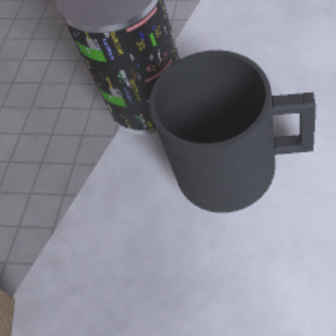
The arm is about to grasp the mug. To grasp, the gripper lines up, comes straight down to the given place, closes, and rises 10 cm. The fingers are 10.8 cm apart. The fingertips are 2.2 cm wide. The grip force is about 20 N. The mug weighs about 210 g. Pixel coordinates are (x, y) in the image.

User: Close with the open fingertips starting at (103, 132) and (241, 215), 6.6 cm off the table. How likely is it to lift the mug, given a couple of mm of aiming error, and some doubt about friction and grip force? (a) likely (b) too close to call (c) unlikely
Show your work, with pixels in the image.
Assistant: Way in: clear.
The fingers overlap it by 2.3 cm from their tips.
They only catch its edge, so the first finger pushes it aside.
Answer: c
